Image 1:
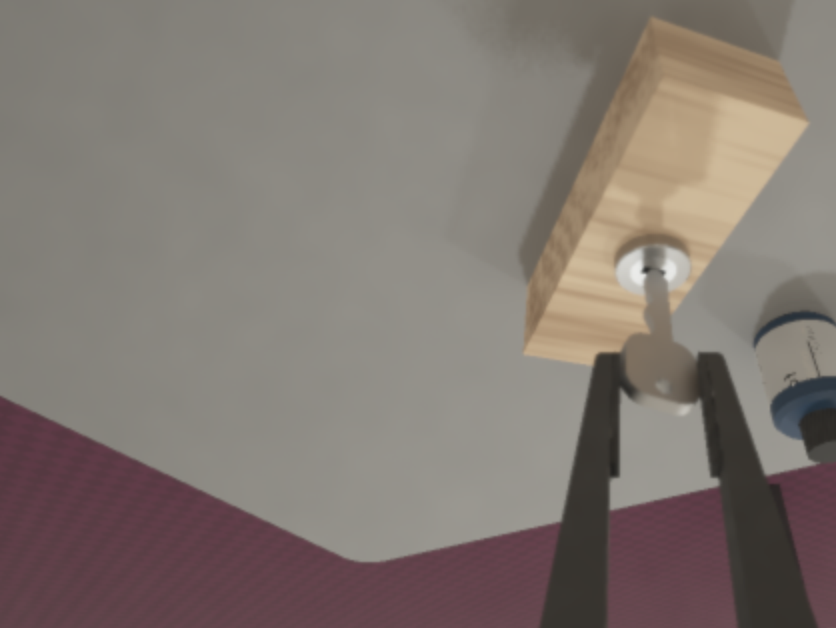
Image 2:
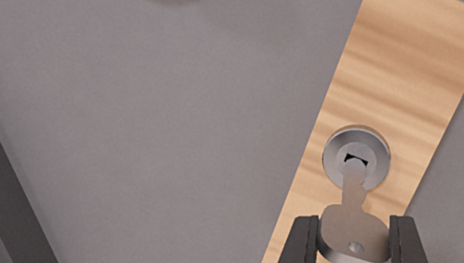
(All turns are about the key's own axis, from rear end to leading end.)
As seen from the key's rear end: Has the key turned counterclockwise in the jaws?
no
